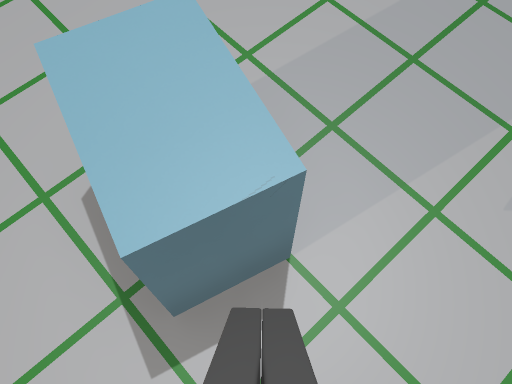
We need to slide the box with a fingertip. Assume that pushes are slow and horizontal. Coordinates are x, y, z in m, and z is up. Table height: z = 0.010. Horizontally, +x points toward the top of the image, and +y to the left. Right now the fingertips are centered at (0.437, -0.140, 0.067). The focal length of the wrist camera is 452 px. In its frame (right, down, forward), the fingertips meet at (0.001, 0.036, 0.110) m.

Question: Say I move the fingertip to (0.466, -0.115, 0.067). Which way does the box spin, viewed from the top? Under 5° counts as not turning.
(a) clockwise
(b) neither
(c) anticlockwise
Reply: a

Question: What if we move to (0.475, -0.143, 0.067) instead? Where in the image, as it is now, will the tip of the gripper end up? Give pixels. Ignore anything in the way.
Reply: (271, 200)
